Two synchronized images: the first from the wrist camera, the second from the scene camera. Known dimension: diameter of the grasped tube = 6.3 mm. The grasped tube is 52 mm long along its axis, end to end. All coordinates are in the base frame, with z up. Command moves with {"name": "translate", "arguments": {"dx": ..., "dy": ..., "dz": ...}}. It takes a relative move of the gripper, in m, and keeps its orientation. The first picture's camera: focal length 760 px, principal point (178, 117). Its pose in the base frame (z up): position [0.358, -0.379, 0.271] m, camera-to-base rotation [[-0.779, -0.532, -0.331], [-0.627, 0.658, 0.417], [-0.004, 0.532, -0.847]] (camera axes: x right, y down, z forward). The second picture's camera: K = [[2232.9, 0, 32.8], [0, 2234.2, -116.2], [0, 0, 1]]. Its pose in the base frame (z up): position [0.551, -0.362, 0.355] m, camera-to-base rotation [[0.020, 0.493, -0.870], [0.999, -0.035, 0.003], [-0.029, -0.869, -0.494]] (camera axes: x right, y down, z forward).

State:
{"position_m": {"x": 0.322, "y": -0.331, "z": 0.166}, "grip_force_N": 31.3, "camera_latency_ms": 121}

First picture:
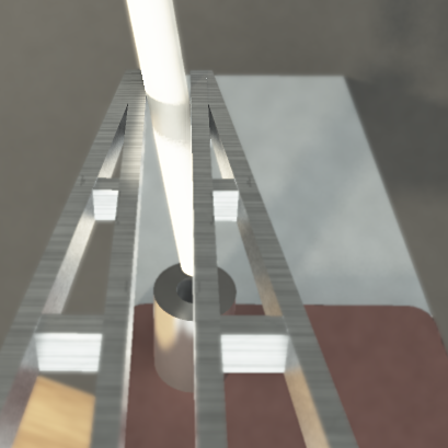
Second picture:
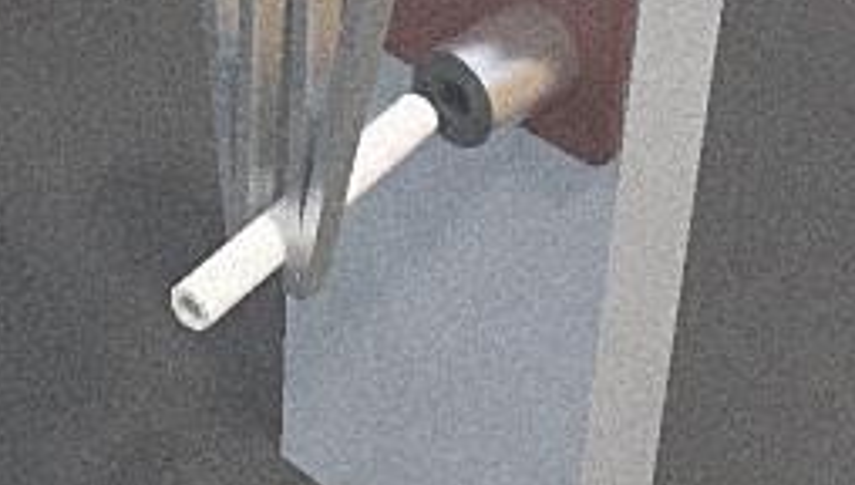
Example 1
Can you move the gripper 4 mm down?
{"name": "translate", "arguments": {"dx": 0.000, "dy": 0.000, "dz": -0.004}}
